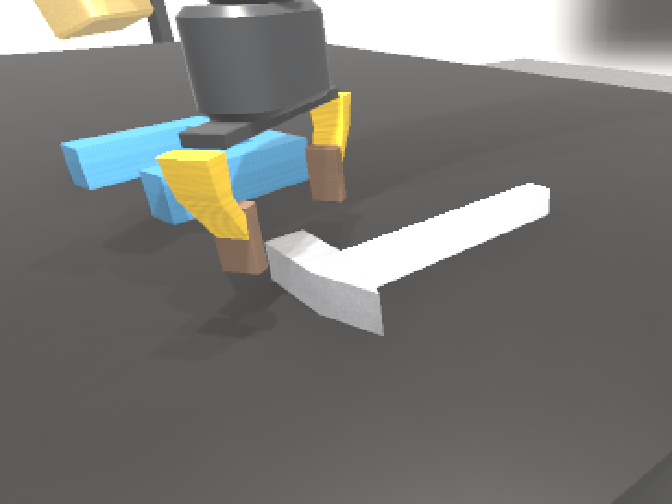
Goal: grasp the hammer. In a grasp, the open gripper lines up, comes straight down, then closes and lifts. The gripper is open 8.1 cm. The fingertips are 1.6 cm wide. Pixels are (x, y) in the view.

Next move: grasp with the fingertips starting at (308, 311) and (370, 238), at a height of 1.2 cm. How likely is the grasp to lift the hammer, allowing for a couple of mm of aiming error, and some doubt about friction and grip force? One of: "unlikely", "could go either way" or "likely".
likely
